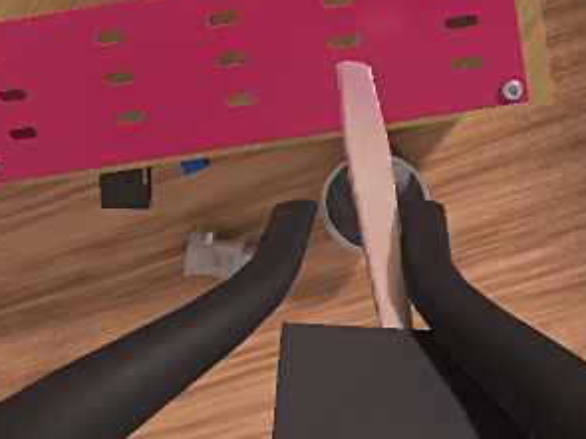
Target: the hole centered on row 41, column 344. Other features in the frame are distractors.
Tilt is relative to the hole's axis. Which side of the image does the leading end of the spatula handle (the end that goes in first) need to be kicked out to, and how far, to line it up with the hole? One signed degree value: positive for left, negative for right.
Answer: -8°
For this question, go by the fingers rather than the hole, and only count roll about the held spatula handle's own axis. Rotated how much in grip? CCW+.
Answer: -10°
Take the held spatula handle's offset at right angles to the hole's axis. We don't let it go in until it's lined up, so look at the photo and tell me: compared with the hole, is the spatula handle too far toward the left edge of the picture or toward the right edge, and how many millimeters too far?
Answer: Toward the right edge, 4.9 mm
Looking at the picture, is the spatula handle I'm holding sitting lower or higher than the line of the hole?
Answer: lower
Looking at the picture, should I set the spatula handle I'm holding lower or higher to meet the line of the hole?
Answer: higher
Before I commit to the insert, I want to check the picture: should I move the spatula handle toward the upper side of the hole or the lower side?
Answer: Move it toward the upper side in the picture.
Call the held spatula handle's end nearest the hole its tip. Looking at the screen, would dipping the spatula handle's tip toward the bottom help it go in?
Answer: Yes
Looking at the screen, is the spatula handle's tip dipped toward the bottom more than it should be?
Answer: No
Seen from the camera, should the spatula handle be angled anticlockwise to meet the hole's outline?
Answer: Yes
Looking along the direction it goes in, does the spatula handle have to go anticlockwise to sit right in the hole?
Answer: Yes
